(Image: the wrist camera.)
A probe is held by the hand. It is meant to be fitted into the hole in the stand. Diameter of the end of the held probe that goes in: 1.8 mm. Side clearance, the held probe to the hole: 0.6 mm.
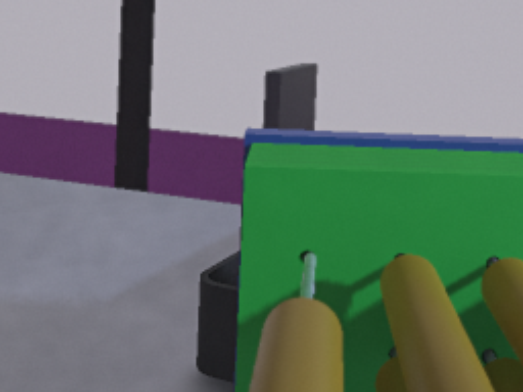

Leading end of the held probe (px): (310,252)
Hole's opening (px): (307,258)
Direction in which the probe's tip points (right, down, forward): [0.01, -0.02, 1.00]
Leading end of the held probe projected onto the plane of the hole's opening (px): (310,229)
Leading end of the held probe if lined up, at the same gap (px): (307,285)
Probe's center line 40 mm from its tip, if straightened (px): (314,373)

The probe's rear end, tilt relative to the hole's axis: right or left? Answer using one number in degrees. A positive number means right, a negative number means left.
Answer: -3

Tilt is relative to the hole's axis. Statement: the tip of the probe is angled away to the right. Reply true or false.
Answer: true

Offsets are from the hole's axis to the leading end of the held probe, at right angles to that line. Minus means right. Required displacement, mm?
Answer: 0.6 mm

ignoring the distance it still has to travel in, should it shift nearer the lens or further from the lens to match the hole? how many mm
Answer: further from the lens, 5.3 mm

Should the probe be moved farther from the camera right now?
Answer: Yes
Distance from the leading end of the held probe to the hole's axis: 5.4 mm
